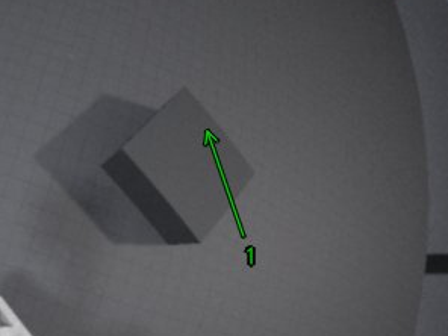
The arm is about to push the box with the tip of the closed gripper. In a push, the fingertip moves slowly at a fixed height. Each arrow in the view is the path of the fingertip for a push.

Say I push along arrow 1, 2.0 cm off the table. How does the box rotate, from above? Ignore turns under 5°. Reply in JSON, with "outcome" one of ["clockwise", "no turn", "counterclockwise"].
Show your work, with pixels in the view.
The push goes from (243, 236) to (207, 131).
In the view, it goes mostly up.
The center of mass is at (179, 168).
The push's line passes right of the center of mass.
Pushing up, right of the center of mass, turns it counterclockwise.
Answer: {"outcome": "counterclockwise"}
